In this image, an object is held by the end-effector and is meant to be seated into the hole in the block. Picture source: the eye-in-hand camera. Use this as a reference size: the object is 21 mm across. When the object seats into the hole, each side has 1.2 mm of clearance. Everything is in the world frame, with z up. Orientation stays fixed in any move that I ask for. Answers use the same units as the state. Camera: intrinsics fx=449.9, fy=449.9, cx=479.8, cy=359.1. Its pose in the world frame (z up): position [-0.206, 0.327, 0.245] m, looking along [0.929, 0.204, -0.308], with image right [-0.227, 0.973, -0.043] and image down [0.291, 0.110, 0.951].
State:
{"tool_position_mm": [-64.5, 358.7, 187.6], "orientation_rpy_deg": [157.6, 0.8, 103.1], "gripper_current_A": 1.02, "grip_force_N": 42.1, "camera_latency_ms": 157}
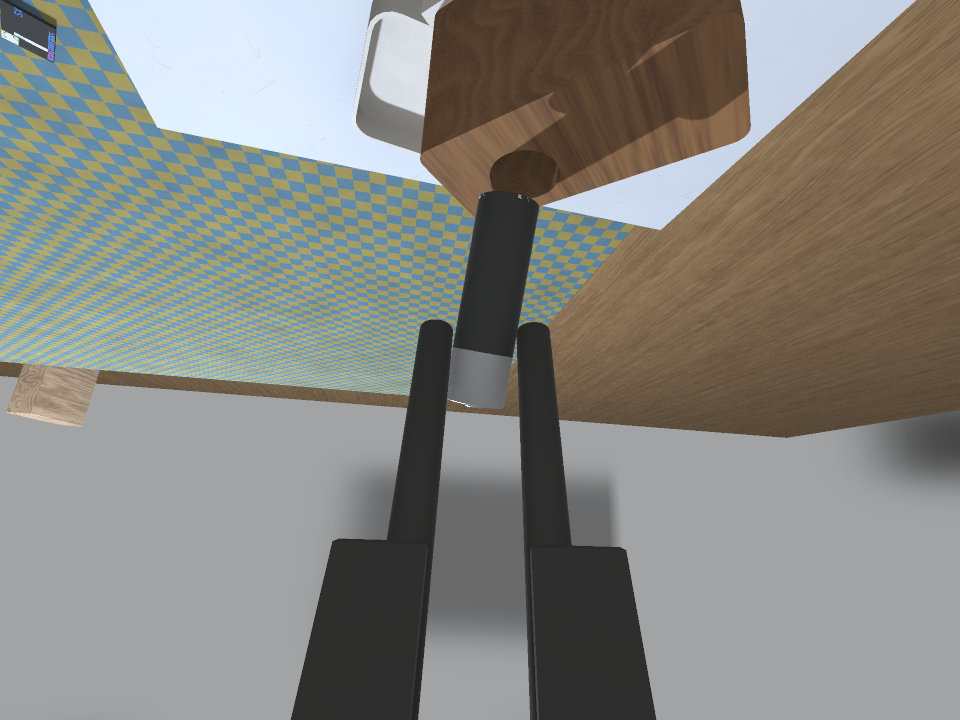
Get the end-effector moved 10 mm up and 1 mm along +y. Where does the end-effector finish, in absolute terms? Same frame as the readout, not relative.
[-64.5, 359.7, 197.6]
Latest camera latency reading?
157 ms
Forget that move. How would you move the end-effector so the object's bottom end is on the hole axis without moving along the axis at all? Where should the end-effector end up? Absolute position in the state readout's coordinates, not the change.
[-70.9, 362.0, 187.6]
